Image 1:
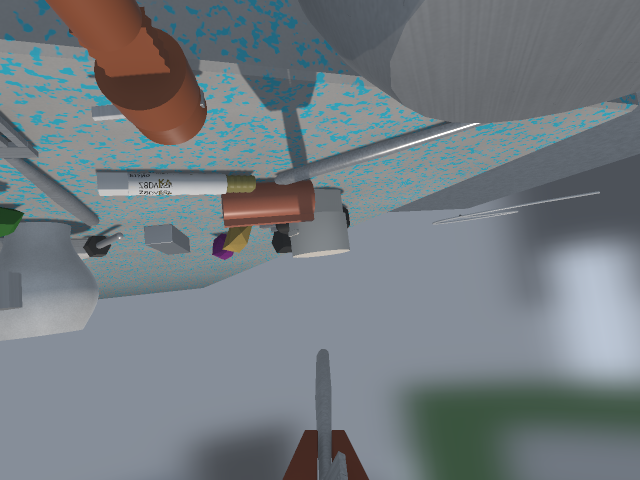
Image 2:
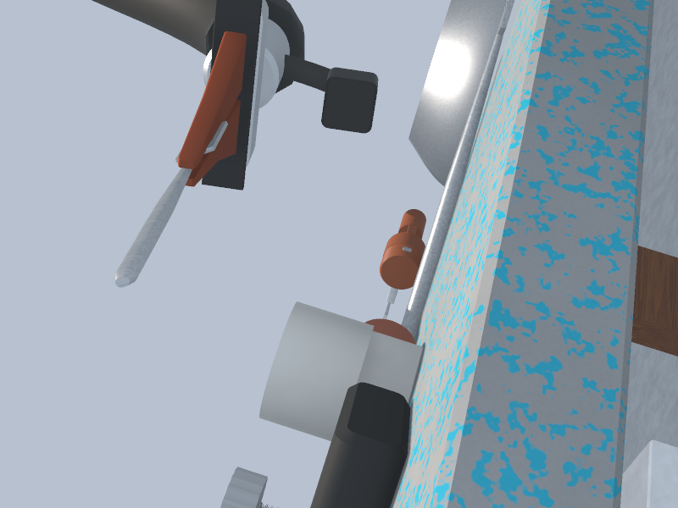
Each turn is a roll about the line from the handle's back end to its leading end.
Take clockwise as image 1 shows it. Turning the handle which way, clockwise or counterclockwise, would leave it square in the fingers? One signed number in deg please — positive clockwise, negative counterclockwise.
-28

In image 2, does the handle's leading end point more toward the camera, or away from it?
toward

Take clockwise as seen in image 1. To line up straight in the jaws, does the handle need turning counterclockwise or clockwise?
counterclockwise

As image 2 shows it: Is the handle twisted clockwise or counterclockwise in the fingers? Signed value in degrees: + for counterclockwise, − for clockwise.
28

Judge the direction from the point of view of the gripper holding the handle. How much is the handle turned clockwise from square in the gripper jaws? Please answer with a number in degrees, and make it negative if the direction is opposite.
28
